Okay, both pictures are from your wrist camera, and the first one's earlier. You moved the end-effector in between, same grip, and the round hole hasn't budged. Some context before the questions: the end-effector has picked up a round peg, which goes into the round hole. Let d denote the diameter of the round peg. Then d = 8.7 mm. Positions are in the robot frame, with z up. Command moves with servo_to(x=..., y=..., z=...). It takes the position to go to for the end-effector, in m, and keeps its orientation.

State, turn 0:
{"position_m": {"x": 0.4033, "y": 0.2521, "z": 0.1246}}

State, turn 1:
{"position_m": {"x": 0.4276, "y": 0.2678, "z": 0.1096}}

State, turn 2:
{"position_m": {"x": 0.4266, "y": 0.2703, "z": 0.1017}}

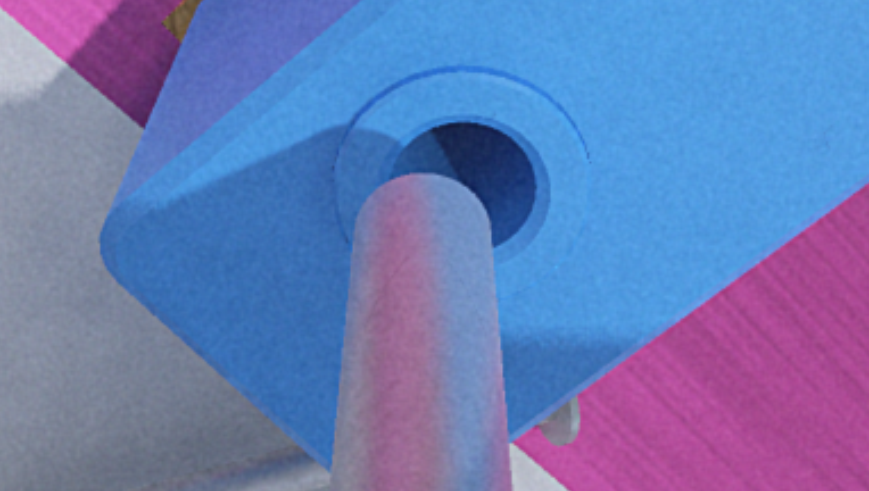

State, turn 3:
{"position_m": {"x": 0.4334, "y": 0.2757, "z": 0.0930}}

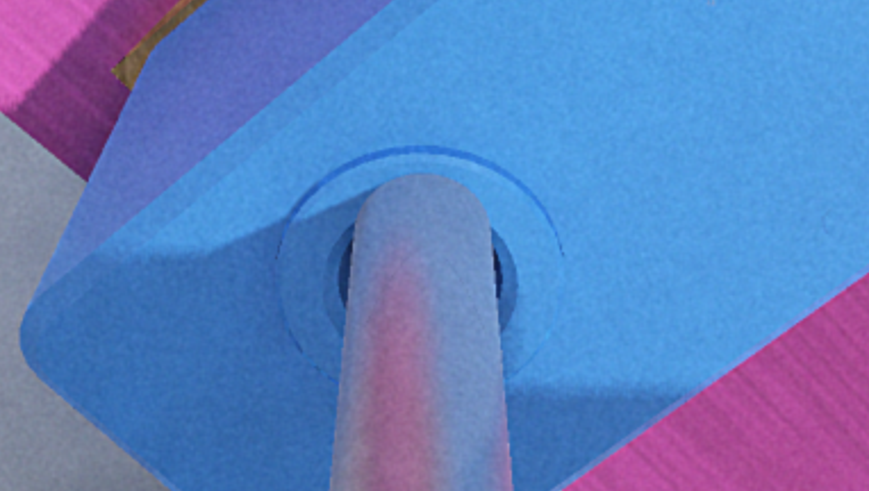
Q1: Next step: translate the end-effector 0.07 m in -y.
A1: servo_to(x=0.4334, y=0.2057, z=0.0930)
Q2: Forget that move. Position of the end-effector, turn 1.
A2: {"x": 0.4276, "y": 0.2678, "z": 0.1096}
